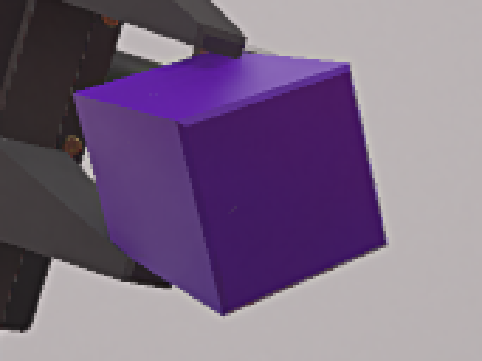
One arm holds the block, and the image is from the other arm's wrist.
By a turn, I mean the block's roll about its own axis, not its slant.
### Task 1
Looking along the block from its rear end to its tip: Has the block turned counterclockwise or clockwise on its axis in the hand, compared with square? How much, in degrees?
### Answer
30° clockwise
